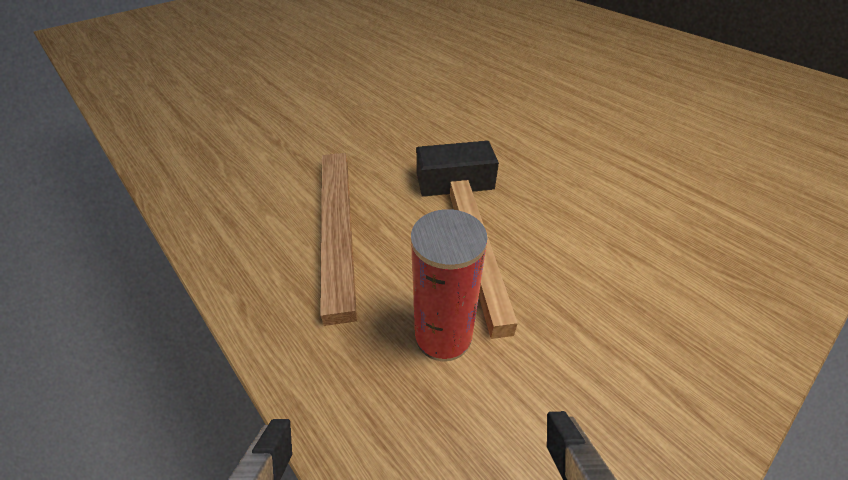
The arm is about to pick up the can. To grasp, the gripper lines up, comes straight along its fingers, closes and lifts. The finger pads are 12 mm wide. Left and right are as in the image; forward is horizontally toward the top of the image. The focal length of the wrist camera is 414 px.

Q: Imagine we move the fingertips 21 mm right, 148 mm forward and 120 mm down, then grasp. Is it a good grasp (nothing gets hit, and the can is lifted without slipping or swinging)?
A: Yes
